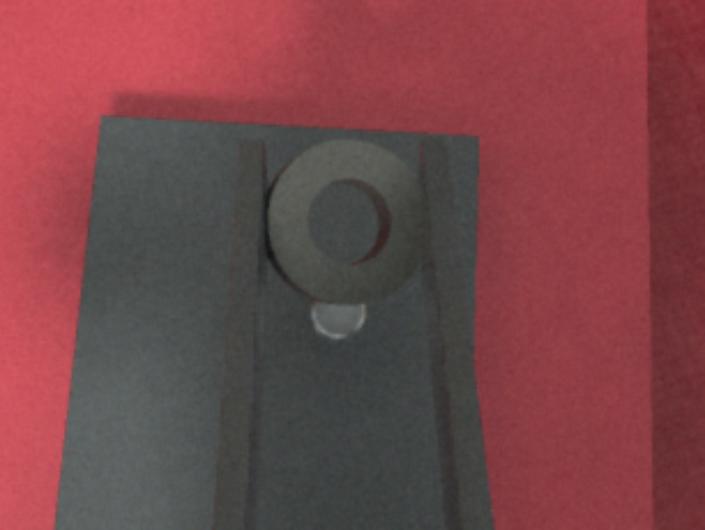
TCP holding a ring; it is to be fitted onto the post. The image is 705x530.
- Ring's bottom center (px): [338, 224]
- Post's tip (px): [338, 310]
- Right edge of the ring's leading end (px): [415, 225]
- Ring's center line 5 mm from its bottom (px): [347, 222]
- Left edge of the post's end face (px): [314, 310]
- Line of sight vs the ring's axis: 14°
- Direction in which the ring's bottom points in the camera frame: [-0.19, 0.12, 0.97]
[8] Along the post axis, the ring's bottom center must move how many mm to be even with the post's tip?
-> Hard to tell when looking along the axis: roughly 33 to 52 mm. A side view would help.
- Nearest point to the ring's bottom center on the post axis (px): [339, 278]
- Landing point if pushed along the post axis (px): [338, 268]
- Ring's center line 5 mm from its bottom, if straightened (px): [339, 217]
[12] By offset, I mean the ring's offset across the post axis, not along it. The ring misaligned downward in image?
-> No
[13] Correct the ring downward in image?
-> Yes
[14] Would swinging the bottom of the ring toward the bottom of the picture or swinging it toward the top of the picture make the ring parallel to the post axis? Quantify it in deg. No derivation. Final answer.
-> Down, 7°
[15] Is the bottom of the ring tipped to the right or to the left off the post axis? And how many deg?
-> Left, 13°
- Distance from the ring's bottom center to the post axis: 7.0 mm
